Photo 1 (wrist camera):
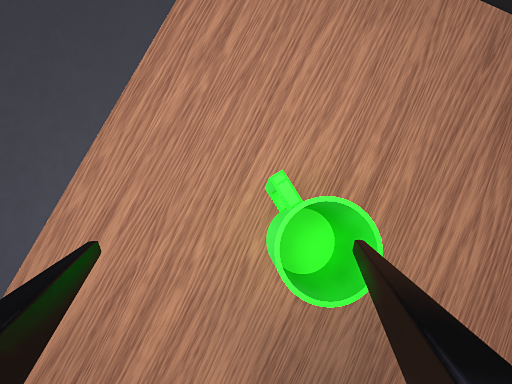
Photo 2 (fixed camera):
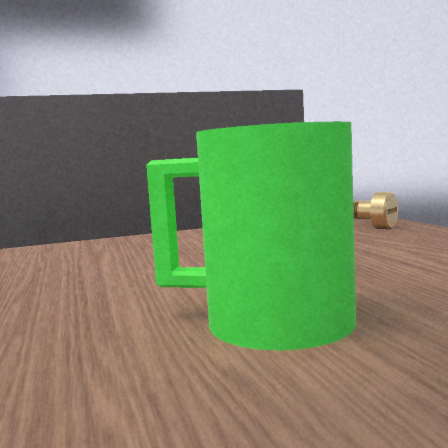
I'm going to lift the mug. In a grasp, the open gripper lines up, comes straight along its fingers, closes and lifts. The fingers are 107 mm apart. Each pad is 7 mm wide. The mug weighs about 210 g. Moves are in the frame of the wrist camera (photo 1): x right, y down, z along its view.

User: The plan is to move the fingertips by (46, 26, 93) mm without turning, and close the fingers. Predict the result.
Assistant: It's held firmly, and lifts cleanly.

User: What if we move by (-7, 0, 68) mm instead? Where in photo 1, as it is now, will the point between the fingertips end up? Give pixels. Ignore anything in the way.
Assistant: (228, 225)

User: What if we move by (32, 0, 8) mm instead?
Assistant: (299, 242)
